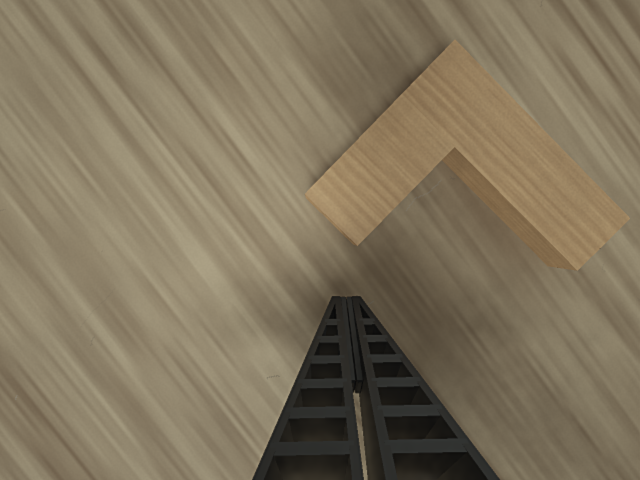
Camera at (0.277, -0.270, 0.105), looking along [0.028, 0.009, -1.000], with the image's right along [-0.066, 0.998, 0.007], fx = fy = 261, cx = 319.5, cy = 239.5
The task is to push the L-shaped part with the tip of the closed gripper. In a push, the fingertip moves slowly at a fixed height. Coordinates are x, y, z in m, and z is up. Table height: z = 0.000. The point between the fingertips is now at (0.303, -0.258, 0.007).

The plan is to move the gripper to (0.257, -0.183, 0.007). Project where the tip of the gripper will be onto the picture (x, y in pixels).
(552, 196)

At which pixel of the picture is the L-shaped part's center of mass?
(459, 165)

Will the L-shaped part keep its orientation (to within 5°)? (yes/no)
no

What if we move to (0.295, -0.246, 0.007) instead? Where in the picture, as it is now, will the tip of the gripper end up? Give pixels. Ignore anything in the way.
(379, 285)

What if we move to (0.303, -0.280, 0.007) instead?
(289, 299)

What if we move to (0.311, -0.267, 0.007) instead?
(320, 323)

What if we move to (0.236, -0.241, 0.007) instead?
(404, 127)
